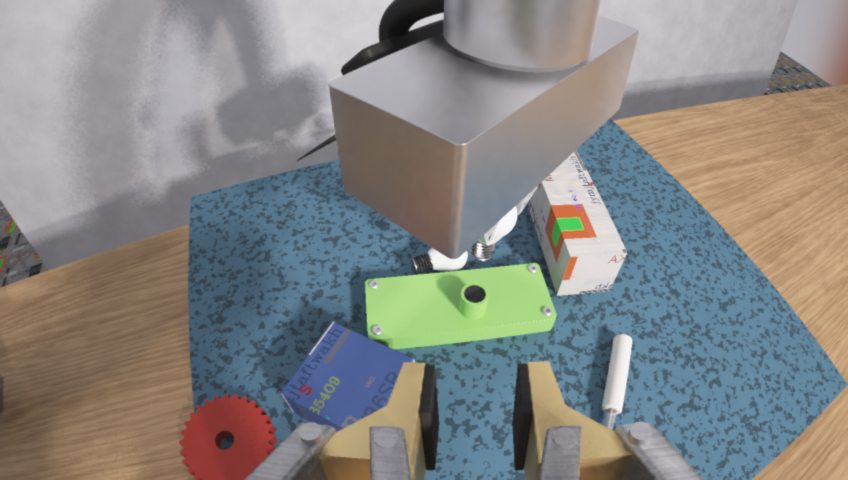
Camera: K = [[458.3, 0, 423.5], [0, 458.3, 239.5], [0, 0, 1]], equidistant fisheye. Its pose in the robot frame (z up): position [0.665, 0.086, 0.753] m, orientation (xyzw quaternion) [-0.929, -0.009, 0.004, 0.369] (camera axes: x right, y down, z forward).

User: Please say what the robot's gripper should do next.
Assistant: Tilt the gripped workpiece's top 7.8° left and 7.1° toward the camera, pivoting on its lower end. Then slide it straight in.
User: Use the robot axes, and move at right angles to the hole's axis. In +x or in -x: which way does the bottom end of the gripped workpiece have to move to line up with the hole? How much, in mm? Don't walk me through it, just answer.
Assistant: 0.0 mm
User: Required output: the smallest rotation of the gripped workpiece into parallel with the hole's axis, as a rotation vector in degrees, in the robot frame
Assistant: [6, -9, 0]
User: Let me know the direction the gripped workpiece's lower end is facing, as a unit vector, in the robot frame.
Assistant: [-0.15, -0.10, -0.98]
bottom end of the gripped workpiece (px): (480, 253)
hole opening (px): (474, 293)
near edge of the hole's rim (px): (473, 302)
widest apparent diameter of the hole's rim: 22 px
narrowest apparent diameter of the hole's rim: 18 px
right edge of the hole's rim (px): (485, 295)
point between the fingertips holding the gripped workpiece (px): (494, 221)
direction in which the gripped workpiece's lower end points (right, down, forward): [-0.15, 0.74, 0.65]
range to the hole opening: 26.6 cm
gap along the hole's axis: 35.2 mm
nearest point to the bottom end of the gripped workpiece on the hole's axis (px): (480, 253)
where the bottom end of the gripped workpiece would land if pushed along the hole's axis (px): (474, 293)
